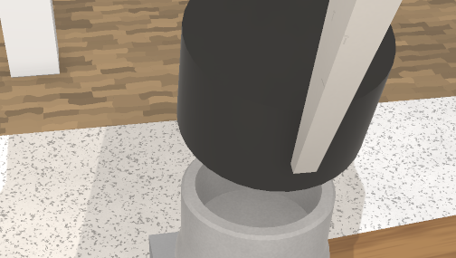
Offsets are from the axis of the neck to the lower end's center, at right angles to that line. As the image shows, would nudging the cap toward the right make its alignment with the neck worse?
Yes

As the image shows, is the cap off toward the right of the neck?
Yes

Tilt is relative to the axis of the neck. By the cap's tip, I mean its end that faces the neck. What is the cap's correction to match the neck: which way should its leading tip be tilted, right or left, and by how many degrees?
Right, 4 degrees

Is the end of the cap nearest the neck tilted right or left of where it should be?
left

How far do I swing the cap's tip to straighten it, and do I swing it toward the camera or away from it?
13°, toward the camera

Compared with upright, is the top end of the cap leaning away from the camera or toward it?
toward
